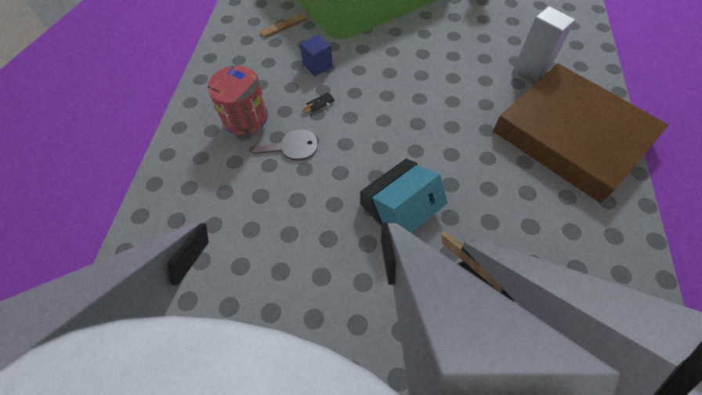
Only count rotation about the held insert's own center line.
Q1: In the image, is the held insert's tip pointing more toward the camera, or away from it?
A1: Away

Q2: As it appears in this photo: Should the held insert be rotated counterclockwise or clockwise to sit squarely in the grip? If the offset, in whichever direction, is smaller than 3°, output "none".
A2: Clockwise
